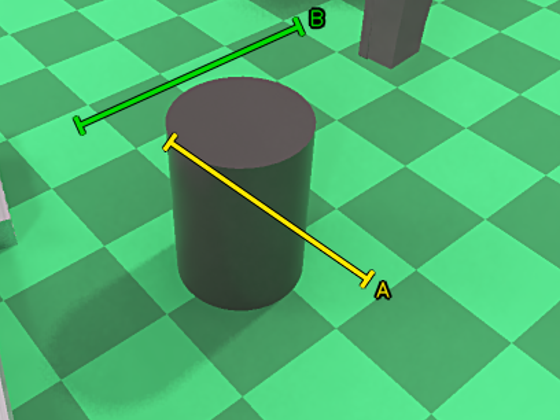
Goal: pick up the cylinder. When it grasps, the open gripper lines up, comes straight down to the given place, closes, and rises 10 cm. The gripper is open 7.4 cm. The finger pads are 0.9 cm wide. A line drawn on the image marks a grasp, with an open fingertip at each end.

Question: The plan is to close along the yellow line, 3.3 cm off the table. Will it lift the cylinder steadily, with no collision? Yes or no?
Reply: Yes
